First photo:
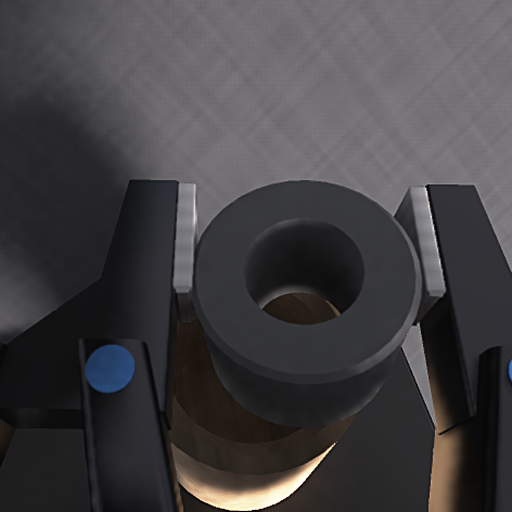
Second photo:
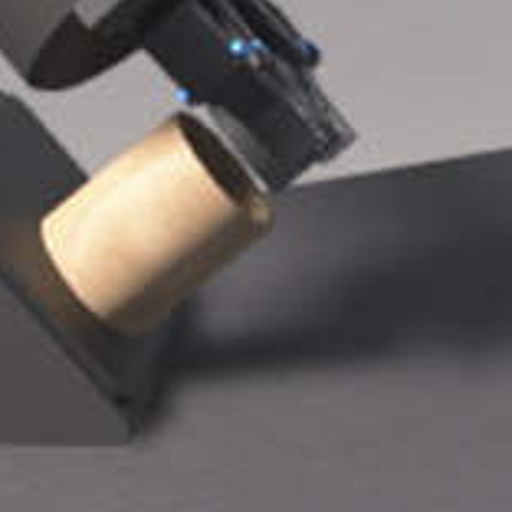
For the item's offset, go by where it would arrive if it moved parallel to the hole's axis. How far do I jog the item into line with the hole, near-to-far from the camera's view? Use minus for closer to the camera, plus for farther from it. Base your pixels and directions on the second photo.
+6 mm
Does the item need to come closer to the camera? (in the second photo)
No.
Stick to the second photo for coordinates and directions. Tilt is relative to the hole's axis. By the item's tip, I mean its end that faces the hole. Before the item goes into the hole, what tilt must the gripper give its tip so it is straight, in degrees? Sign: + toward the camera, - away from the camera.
-6°
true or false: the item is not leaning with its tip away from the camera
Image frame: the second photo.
true
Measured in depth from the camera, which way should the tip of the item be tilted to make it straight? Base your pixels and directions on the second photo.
Away from the camera
